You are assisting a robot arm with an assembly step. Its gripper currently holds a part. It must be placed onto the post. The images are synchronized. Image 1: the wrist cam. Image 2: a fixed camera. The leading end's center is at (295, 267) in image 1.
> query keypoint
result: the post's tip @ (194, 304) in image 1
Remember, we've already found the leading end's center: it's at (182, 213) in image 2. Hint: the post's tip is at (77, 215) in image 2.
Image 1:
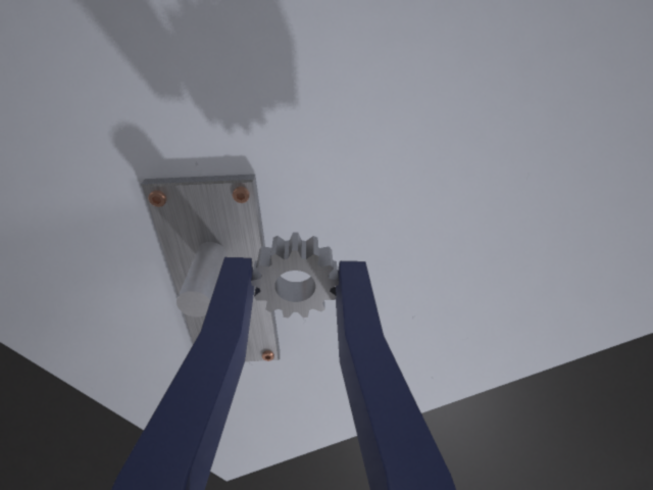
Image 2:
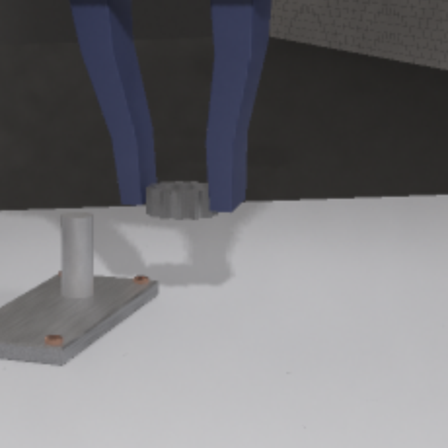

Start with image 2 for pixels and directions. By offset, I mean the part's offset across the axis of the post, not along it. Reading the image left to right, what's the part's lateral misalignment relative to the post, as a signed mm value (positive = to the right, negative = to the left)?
+40.1 mm
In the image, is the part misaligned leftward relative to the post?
No
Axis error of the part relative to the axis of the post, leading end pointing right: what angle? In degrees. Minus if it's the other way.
0
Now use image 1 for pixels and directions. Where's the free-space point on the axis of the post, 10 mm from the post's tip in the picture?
(187, 324)
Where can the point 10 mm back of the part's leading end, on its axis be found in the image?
(295, 286)
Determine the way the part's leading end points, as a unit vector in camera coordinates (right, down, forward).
[-0.04, -0.57, 0.82]
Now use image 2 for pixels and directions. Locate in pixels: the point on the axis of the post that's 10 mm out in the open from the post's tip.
(76, 189)
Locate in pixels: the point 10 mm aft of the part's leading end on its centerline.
(183, 187)
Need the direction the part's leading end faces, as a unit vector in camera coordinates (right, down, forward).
[0.03, 0.98, 0.22]
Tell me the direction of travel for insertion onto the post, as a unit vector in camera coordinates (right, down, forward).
[0.03, 0.98, 0.22]
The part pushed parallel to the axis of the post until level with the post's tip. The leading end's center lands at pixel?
(182, 213)
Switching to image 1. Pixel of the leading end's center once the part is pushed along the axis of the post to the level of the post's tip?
(295, 266)
